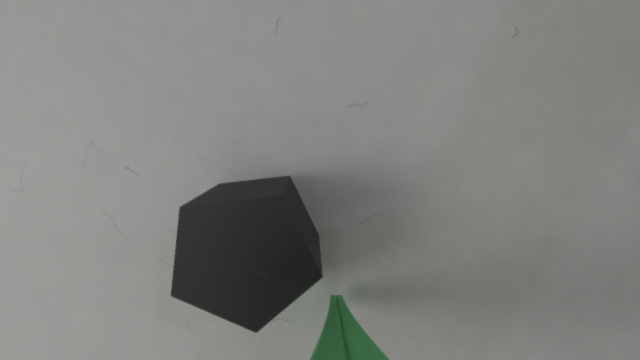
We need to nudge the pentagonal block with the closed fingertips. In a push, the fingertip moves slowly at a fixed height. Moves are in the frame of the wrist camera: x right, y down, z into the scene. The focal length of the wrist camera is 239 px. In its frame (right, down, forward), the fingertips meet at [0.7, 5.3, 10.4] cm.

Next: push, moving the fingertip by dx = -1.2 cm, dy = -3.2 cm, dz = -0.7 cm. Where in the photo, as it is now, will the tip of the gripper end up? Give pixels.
[308, 233]

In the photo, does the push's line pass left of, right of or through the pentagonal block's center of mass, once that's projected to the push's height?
Right of it

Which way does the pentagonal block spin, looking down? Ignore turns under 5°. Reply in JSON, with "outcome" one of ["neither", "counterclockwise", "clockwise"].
{"outcome": "counterclockwise"}
